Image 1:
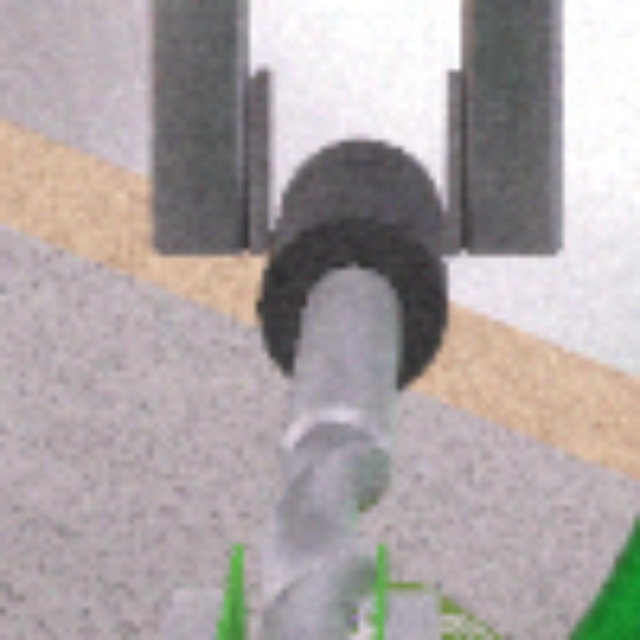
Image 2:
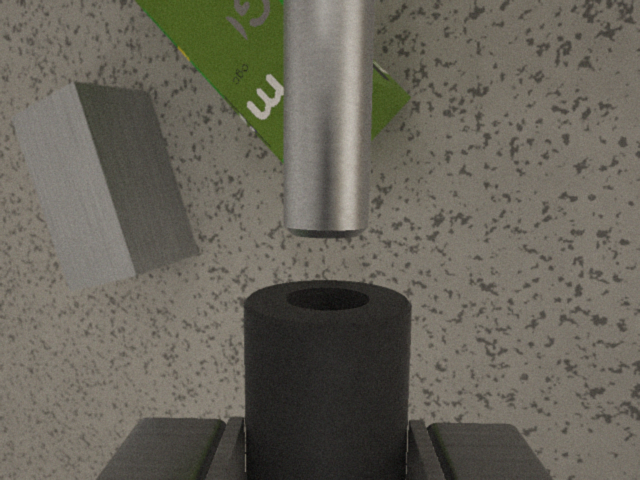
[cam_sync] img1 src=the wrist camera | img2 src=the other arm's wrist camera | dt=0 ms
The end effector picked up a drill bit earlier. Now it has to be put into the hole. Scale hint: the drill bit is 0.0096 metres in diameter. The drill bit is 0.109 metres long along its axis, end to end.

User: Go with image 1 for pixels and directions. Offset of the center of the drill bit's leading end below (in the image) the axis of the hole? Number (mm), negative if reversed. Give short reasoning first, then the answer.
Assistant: Leading end at (353, 311), hole at (352, 311)
Gap along the axis ≈ 8.0 mm
Pushed straight in, it lands at (355, 291)
Its miss has a component of 19.7 px up in the image
Scale that way ≈ 9.42 px/mm
Offset = 19.7 / 9.42 = 2.1 mm
So: -2.1
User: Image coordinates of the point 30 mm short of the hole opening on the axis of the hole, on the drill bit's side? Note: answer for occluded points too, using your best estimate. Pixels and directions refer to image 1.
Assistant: (344, 394)
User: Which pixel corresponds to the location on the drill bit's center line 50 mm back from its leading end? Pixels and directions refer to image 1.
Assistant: (334, 471)
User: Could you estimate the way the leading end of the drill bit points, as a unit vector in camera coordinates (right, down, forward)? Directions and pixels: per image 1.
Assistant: [0.04, -0.11, 0.99]
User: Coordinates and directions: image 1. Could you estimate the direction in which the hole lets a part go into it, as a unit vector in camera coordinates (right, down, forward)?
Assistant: [0.04, -0.11, 0.99]
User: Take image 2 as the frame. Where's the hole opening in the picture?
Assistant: (327, 297)
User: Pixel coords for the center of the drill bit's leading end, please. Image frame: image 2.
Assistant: (325, 234)
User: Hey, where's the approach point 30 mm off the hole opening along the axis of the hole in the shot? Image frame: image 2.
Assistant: (330, 34)
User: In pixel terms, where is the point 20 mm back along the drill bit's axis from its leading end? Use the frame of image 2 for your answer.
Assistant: (328, 48)
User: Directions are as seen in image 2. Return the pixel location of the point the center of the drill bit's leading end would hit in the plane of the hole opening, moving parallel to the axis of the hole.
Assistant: (325, 302)
